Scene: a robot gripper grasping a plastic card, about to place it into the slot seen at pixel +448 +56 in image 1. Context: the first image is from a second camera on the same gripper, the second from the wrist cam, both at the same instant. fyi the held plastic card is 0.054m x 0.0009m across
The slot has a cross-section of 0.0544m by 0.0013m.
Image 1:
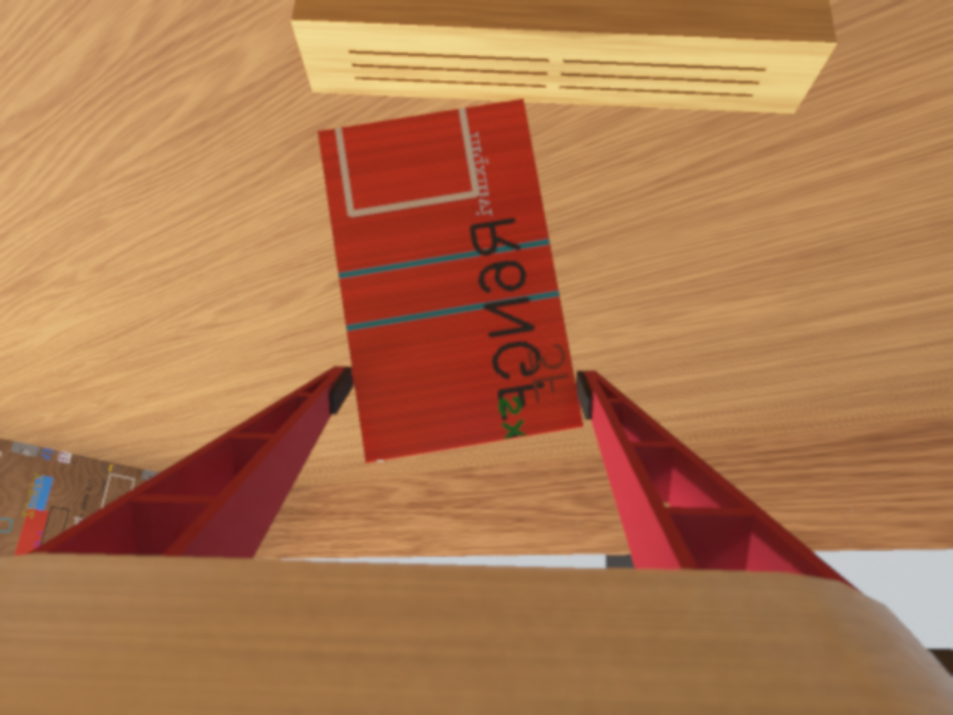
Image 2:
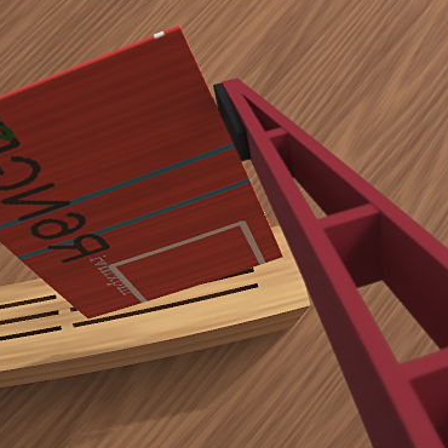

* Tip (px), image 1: (420, 114)
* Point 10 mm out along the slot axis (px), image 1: (446, 85)
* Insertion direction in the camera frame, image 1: [0.06, -0.93, 0.37]
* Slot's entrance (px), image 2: (165, 306)
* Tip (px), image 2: (183, 288)
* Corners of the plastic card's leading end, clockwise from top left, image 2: (92, 314), (277, 256), (278, 259), (93, 317)
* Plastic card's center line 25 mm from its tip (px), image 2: (151, 247)
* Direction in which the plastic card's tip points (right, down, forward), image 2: [0.38, 0.59, 0.71]
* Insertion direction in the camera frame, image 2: [0.13, 0.44, 0.89]
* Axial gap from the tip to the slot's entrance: 20 mm
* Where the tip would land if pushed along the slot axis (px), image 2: (185, 302)
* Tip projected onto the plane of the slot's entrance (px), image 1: (427, 54)
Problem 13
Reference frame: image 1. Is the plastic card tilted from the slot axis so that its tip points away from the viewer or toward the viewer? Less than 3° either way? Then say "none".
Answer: Toward
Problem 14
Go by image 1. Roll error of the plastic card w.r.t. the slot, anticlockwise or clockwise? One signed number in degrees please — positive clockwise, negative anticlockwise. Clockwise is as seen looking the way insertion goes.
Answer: -1.0
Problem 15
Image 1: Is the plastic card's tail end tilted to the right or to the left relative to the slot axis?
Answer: Right
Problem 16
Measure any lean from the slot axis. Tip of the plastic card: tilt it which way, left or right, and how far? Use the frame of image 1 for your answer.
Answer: 14.3° to the right
